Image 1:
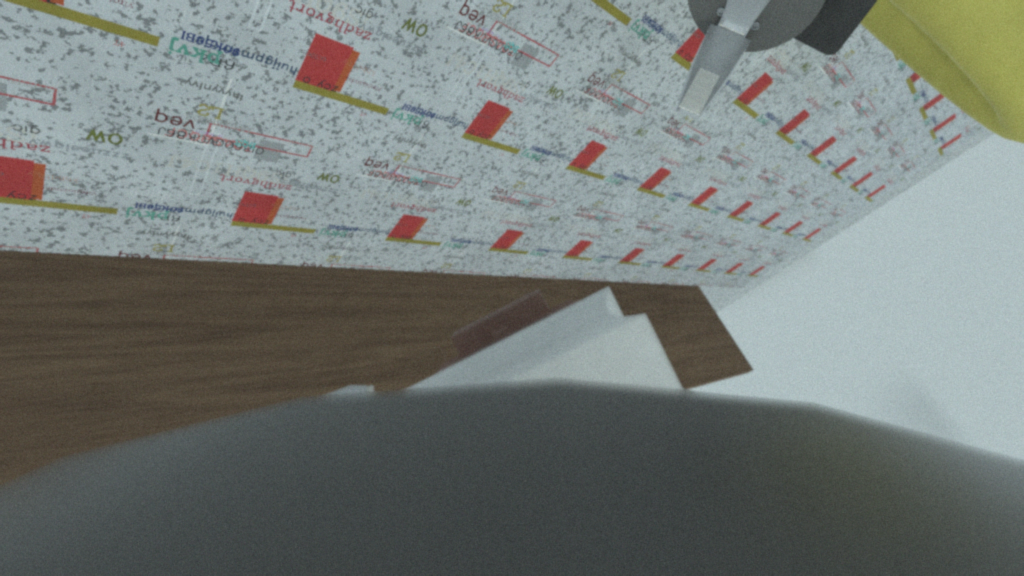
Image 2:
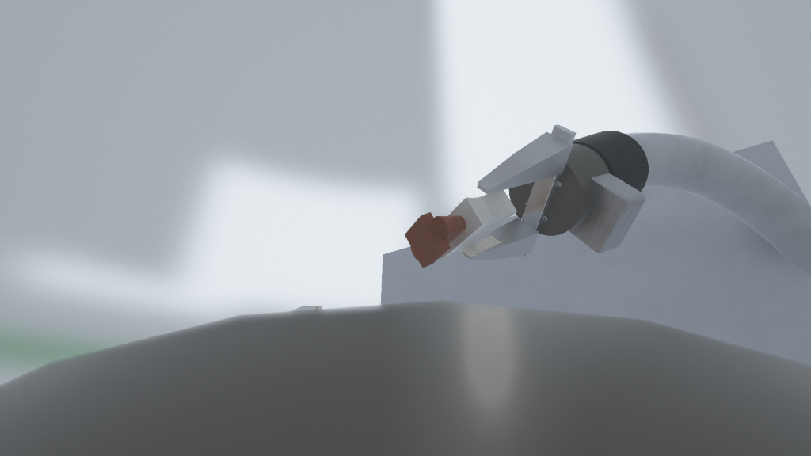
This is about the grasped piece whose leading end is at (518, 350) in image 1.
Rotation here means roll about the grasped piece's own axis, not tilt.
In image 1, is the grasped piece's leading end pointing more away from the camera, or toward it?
Away

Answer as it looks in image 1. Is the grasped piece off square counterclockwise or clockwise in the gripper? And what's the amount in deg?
Counterclockwise, 28°
